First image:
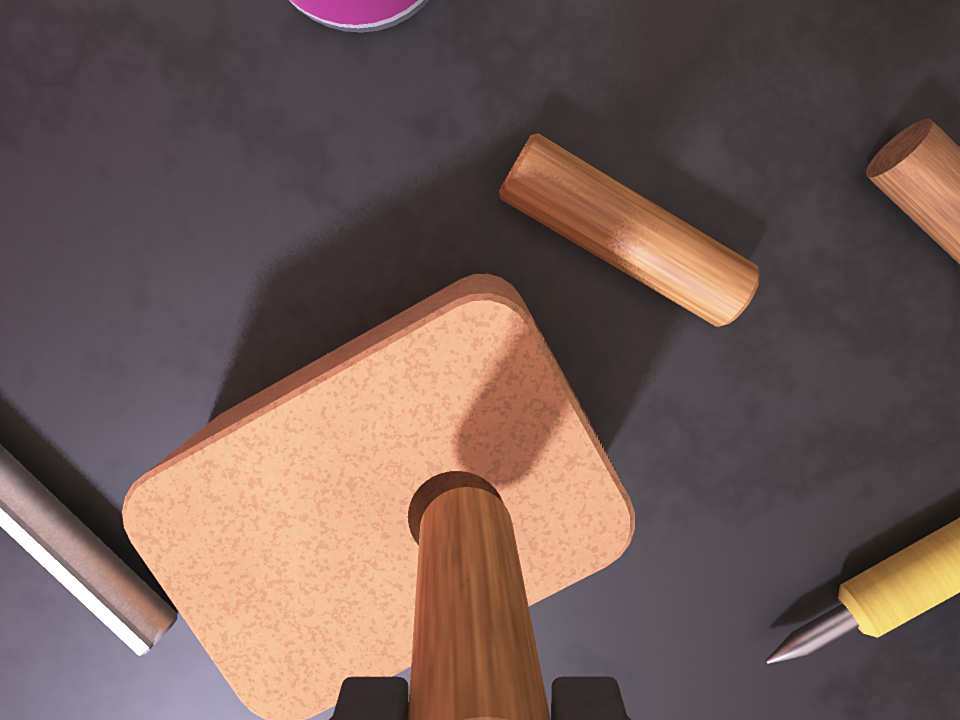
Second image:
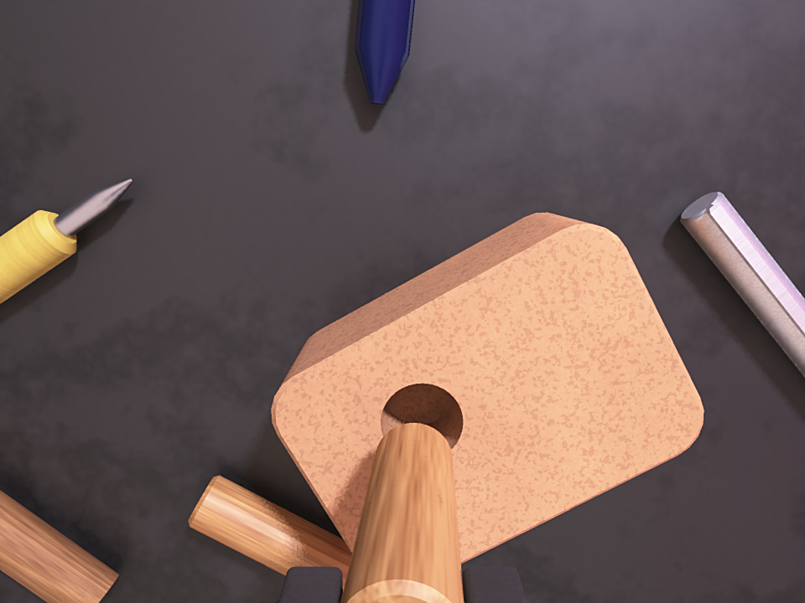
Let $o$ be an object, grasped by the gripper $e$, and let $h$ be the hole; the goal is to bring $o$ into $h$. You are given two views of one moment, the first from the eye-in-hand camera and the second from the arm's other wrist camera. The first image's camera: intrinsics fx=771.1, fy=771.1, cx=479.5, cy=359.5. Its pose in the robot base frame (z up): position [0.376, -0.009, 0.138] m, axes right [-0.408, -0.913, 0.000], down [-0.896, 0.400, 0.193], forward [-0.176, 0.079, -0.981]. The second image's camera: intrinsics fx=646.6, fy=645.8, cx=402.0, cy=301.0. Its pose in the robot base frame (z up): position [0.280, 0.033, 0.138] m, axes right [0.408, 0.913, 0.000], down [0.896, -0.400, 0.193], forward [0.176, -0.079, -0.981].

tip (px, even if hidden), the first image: [466, 527]
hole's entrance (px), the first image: [456, 517]
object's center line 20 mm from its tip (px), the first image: [470, 593]
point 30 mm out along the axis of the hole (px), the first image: [450, 603]
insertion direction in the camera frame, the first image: [0.00, -0.19, 0.98]
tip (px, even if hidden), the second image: [413, 457]
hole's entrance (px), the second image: [421, 422]
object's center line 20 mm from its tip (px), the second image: [410, 504]
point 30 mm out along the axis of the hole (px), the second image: [427, 491]
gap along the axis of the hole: 10.8 mm
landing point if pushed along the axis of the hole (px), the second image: [413, 435]
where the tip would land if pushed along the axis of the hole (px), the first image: [467, 502]
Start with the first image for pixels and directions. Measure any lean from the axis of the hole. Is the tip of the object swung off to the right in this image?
No.
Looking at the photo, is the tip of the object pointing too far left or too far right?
It's pointing too far left.
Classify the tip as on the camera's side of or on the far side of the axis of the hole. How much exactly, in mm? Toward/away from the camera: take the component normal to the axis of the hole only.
3.0 mm to the camera's side
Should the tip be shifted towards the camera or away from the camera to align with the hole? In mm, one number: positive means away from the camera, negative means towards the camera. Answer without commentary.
3.0
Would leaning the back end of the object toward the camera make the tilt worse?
No
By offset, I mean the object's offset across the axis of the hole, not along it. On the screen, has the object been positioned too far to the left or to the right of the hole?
It has been positioned too far to the right.
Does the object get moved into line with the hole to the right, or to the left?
left
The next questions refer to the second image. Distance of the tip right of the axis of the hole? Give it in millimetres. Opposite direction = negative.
-2.0
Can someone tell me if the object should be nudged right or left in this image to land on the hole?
It should be nudged right.
